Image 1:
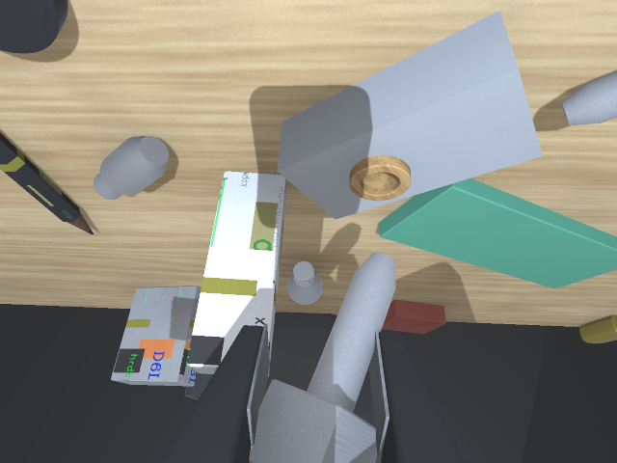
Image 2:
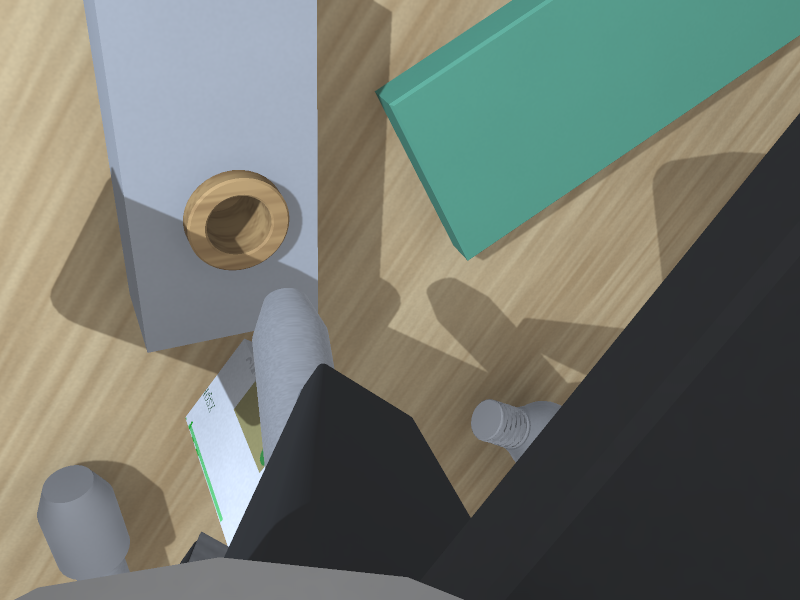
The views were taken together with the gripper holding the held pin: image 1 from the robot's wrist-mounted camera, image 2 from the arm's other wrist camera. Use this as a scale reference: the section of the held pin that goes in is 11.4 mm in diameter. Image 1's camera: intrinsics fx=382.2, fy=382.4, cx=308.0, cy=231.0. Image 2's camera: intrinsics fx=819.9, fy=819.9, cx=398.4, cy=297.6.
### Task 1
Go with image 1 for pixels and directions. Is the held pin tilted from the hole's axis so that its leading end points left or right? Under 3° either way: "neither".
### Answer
Right

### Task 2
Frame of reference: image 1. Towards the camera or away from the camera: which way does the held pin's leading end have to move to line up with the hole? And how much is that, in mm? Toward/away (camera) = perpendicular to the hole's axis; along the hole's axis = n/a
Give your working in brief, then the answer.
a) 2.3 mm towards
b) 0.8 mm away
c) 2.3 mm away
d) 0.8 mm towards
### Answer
Image 1: leading end at (383, 259), hole at (380, 184)
Image 2: leading end at (285, 302), hole at (240, 226)
Let g be the gap along the axis, d the offset away from image 1's camera, and s the offset to the right in image 1
s ≈ -0.2 mm
In image 1 it looks 20.4 mm out along the axis: 0.81 g + 0.58 d = 20.4
In image 2 it looks 0.4 mm across the axis (right is positive): 0.68 d + 0.73 s = 0.4
Solving: g = 24.6 mm, d = 0.8 mm
So: d
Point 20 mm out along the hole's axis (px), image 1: (382, 243)
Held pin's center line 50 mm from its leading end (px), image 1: (310, 451)
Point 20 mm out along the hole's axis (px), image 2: (273, 285)
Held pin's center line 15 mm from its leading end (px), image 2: (296, 382)
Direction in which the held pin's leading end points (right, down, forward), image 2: [-0.19, -0.78, 0.60]
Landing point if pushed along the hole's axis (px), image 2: (243, 228)
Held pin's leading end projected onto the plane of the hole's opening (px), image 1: (379, 186)

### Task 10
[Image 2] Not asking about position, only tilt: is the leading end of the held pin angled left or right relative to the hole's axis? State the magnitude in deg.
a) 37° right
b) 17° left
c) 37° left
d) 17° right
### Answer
d
